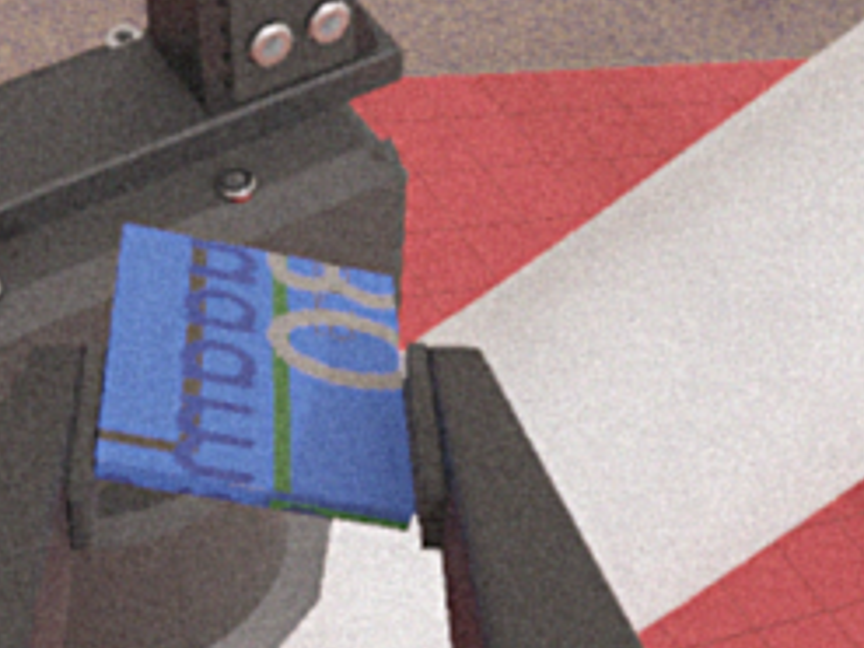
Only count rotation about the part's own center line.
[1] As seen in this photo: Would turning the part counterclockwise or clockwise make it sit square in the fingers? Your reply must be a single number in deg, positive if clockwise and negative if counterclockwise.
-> -13

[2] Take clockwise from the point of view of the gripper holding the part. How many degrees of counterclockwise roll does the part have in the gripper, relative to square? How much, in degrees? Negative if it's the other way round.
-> -13

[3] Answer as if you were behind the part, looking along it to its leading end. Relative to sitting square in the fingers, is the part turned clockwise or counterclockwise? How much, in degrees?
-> 13° clockwise
